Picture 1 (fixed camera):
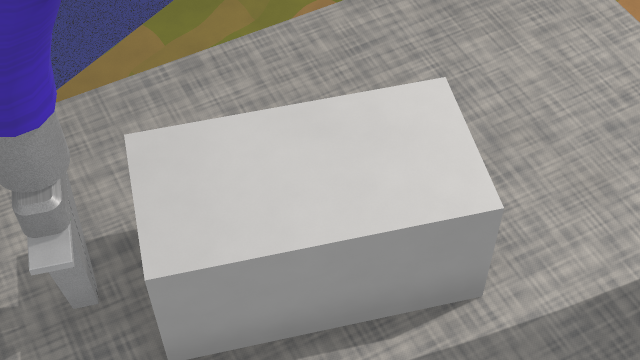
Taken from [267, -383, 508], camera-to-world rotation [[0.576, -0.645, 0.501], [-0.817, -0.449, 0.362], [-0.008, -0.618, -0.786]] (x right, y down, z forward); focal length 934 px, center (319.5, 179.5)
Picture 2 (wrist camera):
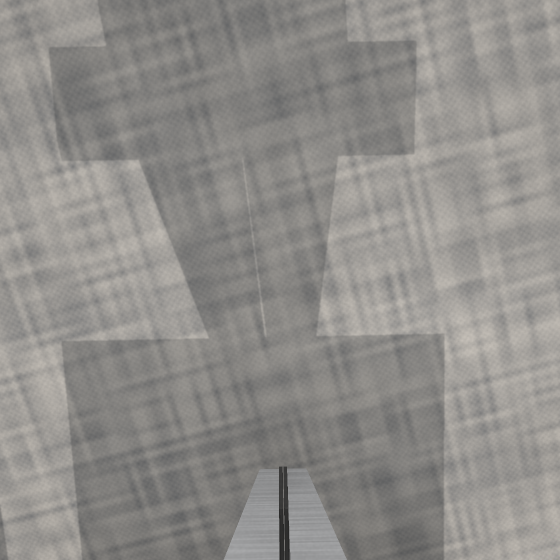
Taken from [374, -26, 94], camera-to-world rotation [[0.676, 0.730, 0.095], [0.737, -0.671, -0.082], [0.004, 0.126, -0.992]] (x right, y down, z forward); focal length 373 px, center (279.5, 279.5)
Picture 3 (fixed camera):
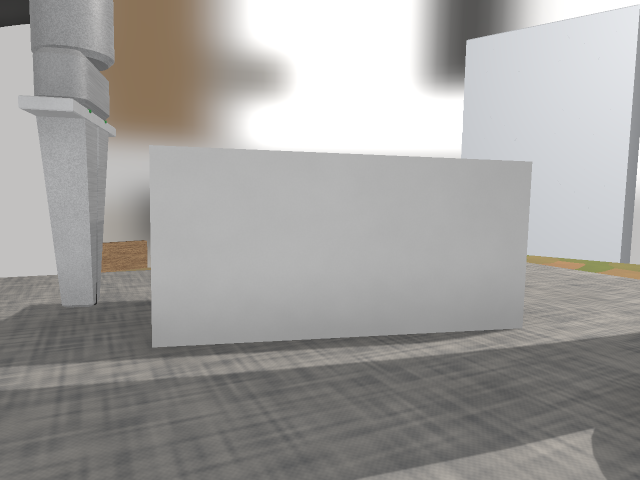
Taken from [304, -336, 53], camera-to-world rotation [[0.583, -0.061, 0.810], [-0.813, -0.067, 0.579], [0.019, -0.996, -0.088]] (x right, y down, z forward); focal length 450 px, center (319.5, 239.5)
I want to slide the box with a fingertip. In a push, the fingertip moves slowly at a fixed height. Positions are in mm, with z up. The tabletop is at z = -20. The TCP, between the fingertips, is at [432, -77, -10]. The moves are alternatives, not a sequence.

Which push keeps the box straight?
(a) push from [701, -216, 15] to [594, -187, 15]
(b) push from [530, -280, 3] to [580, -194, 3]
(a)

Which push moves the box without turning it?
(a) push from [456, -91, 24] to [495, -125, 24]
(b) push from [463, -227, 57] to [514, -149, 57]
(a)

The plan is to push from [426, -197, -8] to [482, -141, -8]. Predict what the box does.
It slides, and turns clockwise by about 25° (seen from above).

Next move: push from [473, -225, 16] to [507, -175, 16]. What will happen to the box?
It slides, and turns clockwise by about 15° (seen from above).

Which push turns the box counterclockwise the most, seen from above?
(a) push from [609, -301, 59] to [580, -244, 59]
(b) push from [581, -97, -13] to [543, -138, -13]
(b)
